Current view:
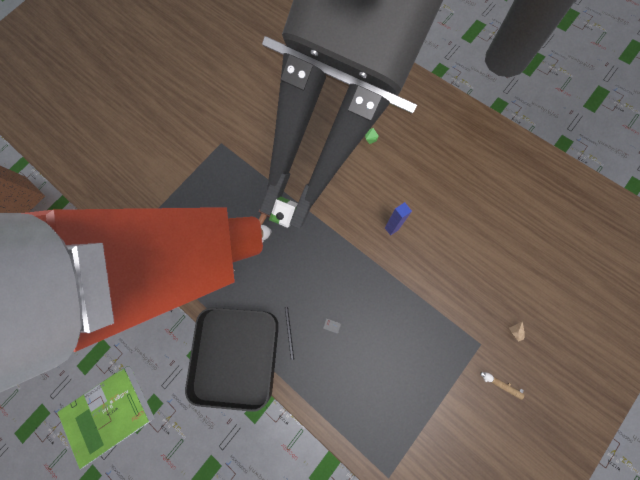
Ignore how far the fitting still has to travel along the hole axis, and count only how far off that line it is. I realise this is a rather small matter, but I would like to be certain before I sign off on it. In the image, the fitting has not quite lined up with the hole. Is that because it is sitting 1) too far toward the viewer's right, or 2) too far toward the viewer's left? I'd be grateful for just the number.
2
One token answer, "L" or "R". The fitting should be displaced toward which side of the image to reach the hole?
R
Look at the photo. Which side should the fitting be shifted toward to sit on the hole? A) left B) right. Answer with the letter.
B
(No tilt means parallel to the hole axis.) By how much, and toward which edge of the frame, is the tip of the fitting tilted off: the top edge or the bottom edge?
10° toward the bottom edge
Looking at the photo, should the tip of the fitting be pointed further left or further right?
It should be pointed further left.
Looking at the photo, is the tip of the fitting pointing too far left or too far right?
It's pointing too far right.
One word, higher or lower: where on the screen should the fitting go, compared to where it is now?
higher
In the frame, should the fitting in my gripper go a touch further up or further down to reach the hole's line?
up
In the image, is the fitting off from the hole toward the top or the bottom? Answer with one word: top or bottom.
bottom
